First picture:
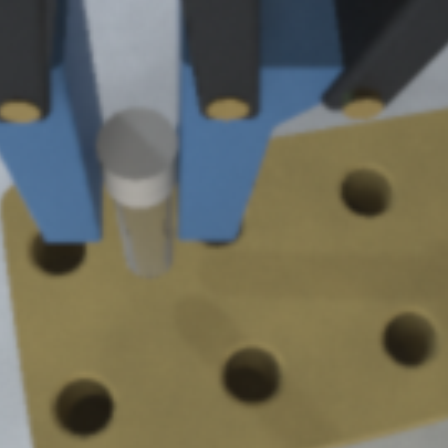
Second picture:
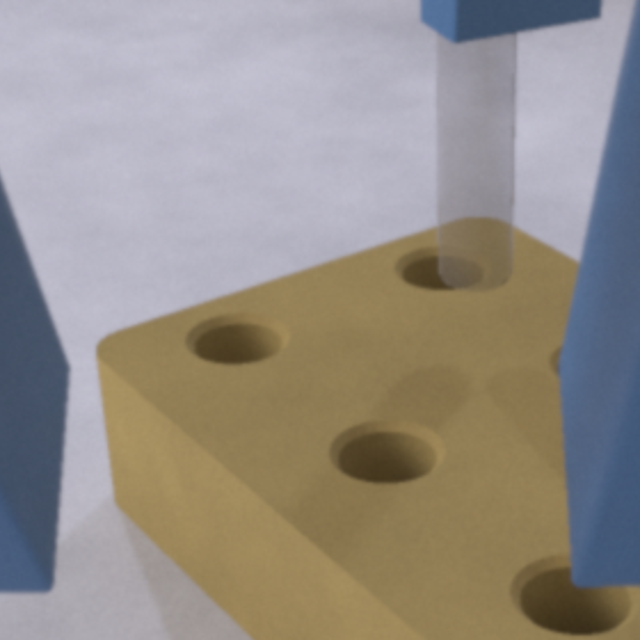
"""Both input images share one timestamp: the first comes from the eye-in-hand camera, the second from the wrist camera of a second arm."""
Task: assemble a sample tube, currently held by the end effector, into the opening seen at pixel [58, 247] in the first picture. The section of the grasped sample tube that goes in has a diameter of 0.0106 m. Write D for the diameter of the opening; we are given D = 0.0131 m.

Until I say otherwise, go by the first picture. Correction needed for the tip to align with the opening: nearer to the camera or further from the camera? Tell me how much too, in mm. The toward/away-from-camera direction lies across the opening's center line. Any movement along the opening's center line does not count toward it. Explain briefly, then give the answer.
The first picture: tip at x=149, y=256, opening at x=58, y=247
The second picture: tip at x=475, y=276, opening at x=443, y=267
Let g be the gap along the axis, d the offset away from the first picture's camera, and s the offset to the right in the first picture
s ≈ 19.7 mm
In the first picture it looks -9.0 mm out along the axis: 0.36 g + 0.92 d - 0.13 s = -9.0
In the second picture it looks -1.2 mm out along the axis: 0.89 g + 0.3 d - 0.34 s = -1.2
Solving: g = 9.8 mm, d = -10.8 mm
Answer: 10.8 mm further

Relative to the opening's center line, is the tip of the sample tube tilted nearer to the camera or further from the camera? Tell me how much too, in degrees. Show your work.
Tip at x=149, y=256
50 mm back along its center line: x=138, y=156
If it were straight, that would be at x=141, y=154
The difference has a component of 1.0 px nearer to the camera
At about 5.56 px/mm, that's 1.0 / 5.56 = 0.2 mm
Its top leans asin(0.2 / 50) = 0° that way
Answer: 0°

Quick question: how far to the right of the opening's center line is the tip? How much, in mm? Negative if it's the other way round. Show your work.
Tip at x=149, y=256, opening at x=58, y=247
Gap along the axis ≈ 9.7 mm
Pushed straight in, it lands at x=151, y=270
Its miss has a component of 84.8 px to the right
Scale that way ≈ 4.32 px/mm
Offset = 84.8 / 4.32 = 19.6 mm
Answer: 19.6
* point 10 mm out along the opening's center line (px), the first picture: x=52, y=232
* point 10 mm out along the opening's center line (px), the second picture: x=443, y=209
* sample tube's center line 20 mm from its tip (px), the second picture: x=475, y=145
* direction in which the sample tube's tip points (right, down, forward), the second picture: [0.02, 0.84, 0.54]
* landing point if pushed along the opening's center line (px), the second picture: x=474, y=335
